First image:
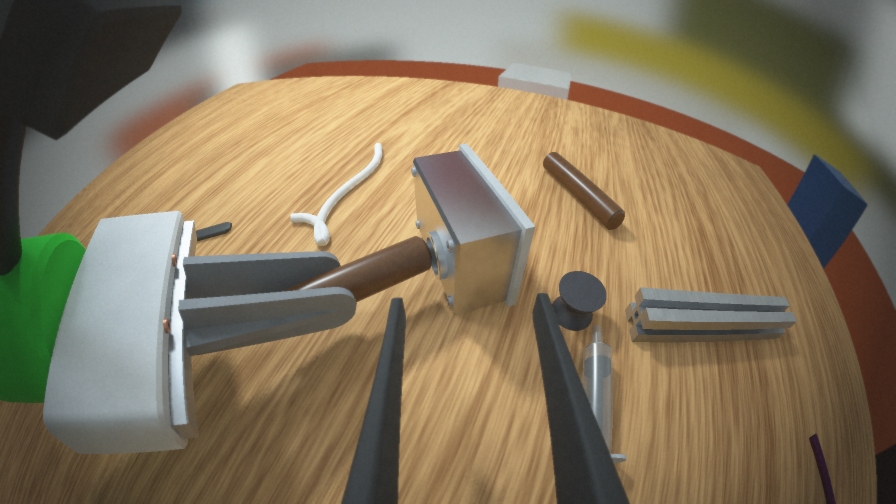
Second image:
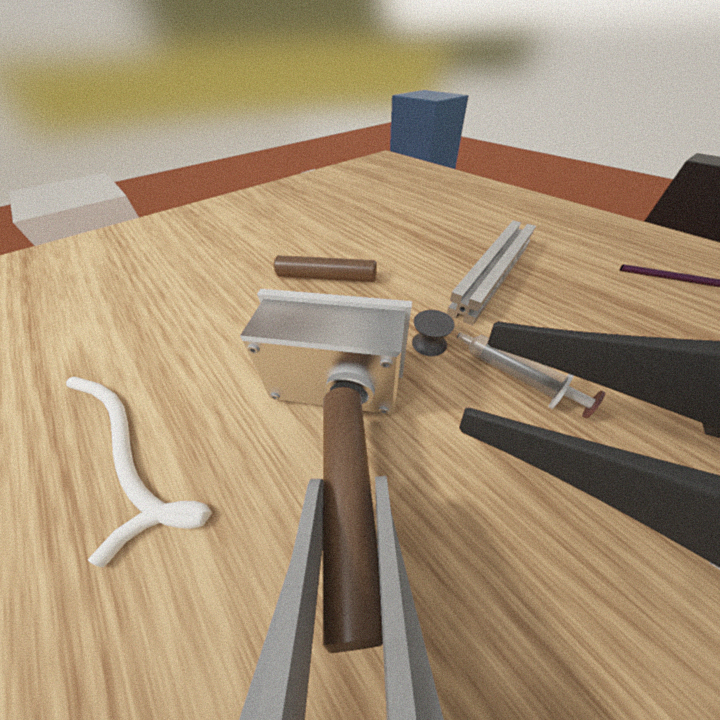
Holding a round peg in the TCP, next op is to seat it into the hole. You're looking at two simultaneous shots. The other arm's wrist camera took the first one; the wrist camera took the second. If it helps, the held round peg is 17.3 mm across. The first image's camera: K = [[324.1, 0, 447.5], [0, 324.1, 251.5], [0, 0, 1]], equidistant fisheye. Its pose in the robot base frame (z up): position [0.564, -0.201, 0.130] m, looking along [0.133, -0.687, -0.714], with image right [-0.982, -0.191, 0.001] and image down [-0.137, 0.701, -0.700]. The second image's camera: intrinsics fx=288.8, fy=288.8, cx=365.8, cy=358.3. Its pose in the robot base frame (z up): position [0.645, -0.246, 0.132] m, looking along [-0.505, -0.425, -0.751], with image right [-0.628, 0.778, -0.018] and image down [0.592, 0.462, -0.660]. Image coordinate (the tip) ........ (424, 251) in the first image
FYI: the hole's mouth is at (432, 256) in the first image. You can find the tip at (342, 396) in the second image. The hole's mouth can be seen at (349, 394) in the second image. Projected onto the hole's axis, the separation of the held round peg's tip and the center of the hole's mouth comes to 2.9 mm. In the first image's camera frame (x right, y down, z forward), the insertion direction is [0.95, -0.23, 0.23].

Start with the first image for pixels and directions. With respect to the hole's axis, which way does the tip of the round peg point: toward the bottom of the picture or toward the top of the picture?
up

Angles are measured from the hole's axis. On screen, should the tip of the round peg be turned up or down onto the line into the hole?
down

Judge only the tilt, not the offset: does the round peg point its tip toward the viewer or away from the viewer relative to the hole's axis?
away

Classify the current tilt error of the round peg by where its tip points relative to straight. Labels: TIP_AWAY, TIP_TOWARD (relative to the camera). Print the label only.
TIP_AWAY
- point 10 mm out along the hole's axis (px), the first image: (411, 261)
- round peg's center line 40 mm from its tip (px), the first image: (346, 285)
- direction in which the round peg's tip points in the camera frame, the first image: [0.83, -0.37, 0.42]
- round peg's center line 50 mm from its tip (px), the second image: (348, 515)
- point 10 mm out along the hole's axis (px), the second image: (344, 412)
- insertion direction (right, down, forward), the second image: [0.16, -0.74, 0.65]
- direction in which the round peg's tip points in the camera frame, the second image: [-0.10, -0.72, 0.69]
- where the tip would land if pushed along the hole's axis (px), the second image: (343, 391)
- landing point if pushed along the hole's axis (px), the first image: (430, 250)

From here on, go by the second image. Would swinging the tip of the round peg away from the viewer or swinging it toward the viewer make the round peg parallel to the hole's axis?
toward

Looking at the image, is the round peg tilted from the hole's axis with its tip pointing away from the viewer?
yes
